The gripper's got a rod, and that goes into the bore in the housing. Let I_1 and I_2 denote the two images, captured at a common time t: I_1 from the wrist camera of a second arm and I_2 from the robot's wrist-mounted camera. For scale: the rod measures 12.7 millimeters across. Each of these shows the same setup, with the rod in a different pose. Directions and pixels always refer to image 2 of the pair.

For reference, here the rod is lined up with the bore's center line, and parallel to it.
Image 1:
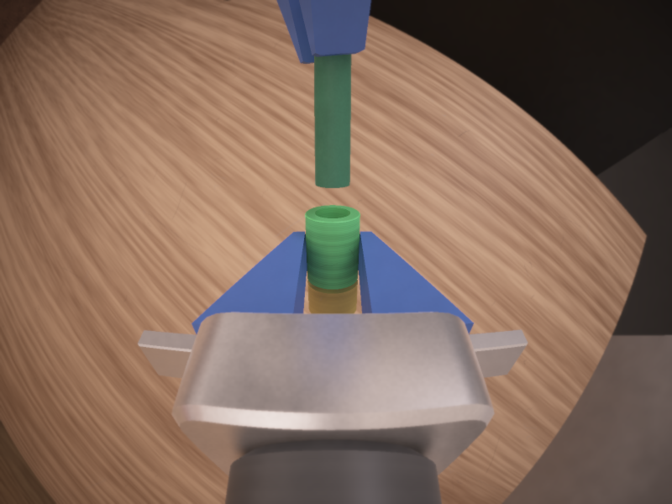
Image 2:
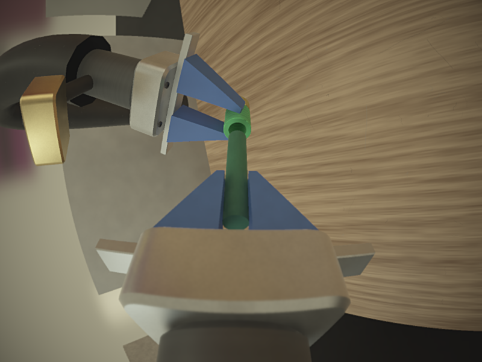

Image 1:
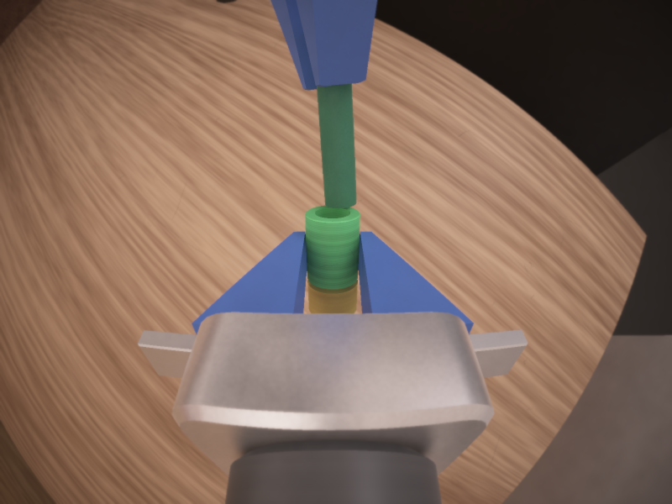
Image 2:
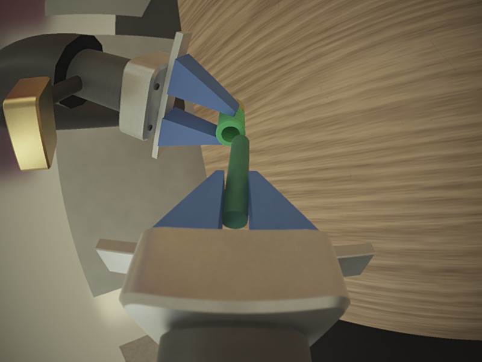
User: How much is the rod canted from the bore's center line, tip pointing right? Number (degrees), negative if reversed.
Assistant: 3
